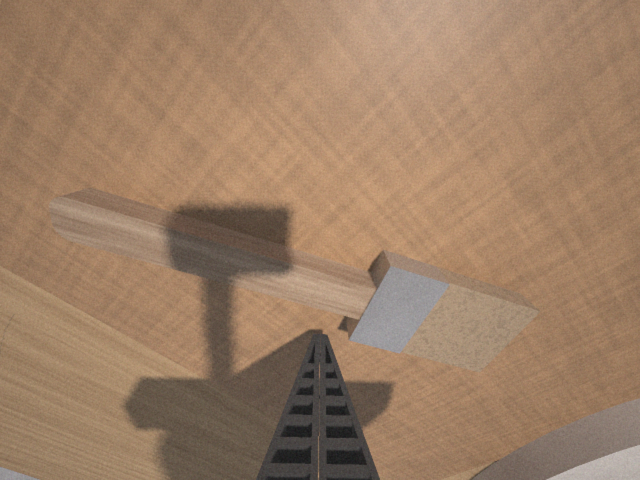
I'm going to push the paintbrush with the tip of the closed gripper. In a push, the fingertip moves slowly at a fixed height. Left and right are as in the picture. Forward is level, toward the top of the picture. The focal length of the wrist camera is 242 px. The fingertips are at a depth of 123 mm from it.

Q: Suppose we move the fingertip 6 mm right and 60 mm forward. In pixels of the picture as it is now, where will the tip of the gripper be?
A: (334, 241)

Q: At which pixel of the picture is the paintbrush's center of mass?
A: (351, 292)

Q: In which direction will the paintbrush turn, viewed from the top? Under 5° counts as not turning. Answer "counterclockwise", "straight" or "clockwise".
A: clockwise
